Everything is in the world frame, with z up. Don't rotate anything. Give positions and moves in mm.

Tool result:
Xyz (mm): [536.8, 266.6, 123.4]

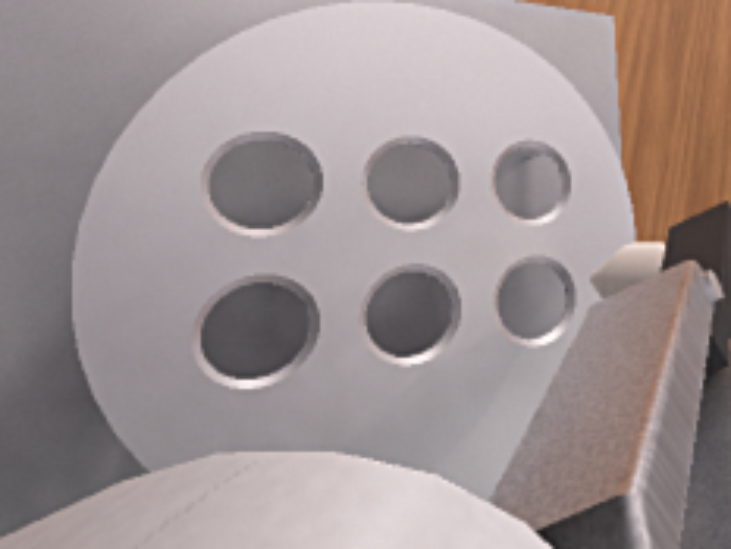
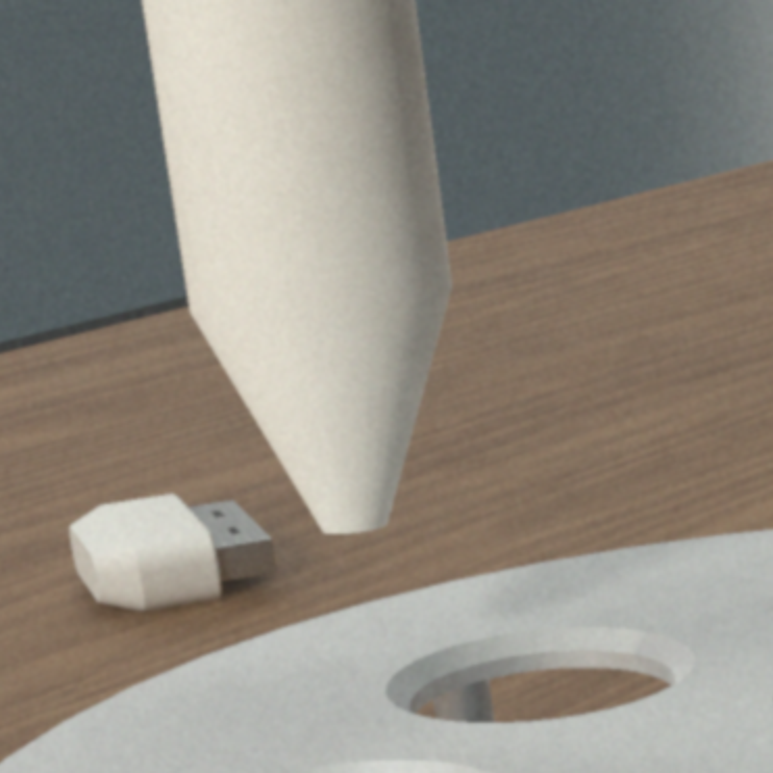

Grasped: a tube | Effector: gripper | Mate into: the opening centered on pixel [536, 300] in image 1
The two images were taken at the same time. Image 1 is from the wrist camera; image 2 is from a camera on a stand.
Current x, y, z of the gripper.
[536.8, 266.6, 123.4]

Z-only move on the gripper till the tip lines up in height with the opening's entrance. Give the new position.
[536.8, 266.6, 110.5]
